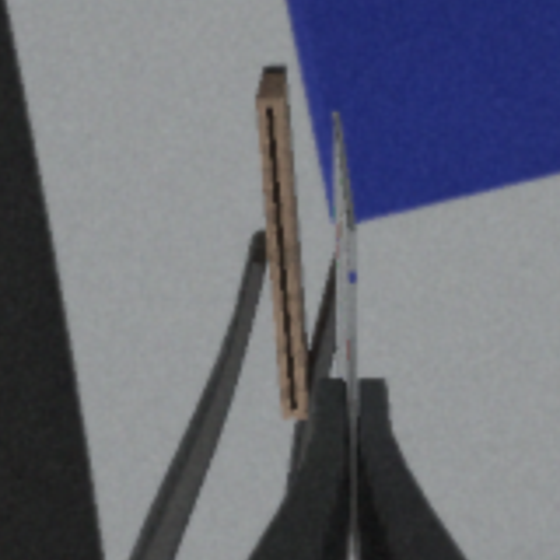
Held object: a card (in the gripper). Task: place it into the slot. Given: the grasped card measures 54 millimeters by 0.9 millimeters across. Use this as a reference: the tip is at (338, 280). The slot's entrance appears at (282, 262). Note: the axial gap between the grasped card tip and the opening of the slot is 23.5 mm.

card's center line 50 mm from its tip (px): (345, 377)
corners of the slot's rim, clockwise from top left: (266, 114), (273, 113), (296, 404), (290, 404)
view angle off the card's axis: 14.2°
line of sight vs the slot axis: 13.5°
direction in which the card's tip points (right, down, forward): [0.00, -0.22, 0.97]
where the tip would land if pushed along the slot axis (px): (335, 247)
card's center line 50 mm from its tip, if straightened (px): (345, 377)
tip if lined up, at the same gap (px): (279, 296)
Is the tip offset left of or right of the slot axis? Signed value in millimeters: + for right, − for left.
+9.3
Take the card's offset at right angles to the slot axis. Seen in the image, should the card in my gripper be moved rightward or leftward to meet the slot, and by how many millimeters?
Leftward, 9.3 mm
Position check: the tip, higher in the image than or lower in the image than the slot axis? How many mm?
higher, 2.6 mm
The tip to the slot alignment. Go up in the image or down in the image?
down
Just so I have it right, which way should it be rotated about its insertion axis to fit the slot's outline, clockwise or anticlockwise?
Anticlockwise
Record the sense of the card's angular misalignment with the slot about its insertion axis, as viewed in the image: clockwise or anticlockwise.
clockwise
